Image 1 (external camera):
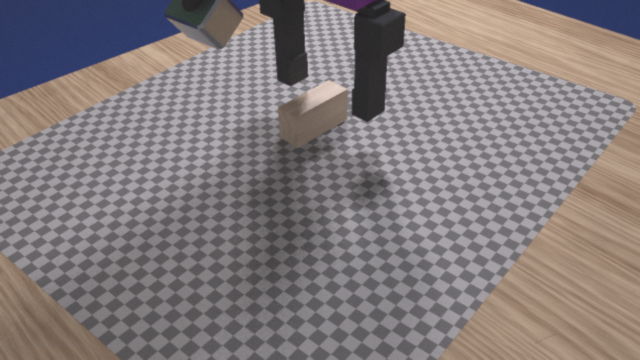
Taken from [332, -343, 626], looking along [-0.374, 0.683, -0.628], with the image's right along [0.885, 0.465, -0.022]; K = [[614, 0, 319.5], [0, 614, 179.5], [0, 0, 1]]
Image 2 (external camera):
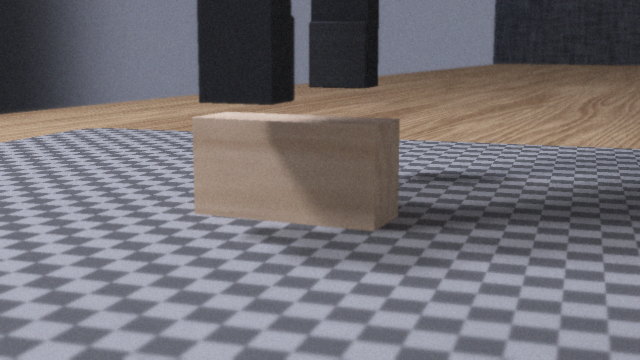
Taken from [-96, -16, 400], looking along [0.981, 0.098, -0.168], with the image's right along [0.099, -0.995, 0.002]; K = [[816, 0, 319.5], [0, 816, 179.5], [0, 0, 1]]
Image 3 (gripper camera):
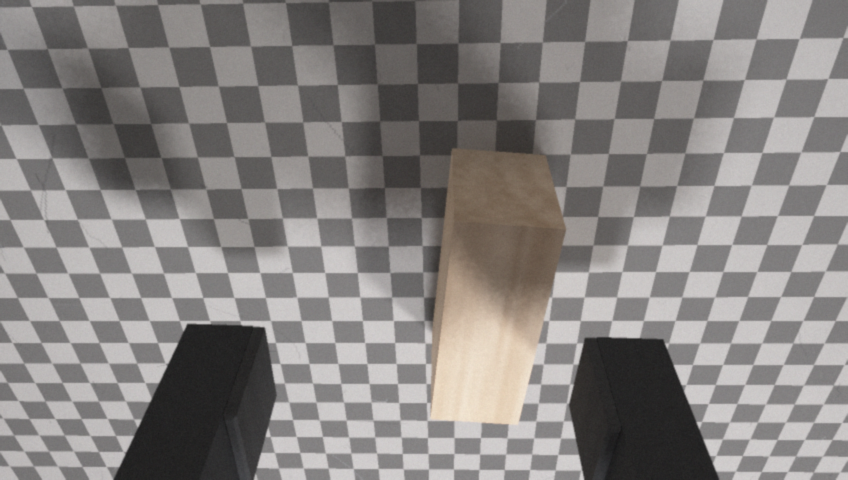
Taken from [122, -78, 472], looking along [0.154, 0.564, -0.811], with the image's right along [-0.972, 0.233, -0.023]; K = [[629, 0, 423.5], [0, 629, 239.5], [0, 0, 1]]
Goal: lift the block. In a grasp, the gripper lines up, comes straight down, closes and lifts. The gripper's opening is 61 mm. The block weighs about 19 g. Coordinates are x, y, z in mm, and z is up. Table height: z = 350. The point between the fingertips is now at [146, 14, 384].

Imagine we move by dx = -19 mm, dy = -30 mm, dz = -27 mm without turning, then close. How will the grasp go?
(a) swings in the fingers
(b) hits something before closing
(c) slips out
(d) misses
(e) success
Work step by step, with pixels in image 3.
Open fingertips: [335, 147] and [634, 156]
Their height above the table: 7 mm
Way in: clear.
The fingers overlap it by 21 mm from their tips.
Width at the pads: 19 mm
Once gripped, the pads press on it head-on.
Weight: about 19 g
Center of mass: [486, 291], 26 mm horizontally from the middle of where it's gripped
The pads can hold that.
Answer: e
